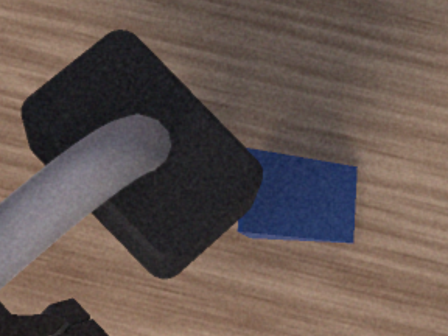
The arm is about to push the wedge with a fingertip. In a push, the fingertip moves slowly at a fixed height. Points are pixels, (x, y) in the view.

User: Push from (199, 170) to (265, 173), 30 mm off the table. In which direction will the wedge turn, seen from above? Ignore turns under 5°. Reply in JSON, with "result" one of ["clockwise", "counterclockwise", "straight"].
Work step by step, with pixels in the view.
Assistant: In the view, it goes mostly right.
The center of mass is at (285, 198).
The push's line passes above the center of mass.
Pushing right, above the center of mass, turns it clockwise.
Answer: {"result": "clockwise"}
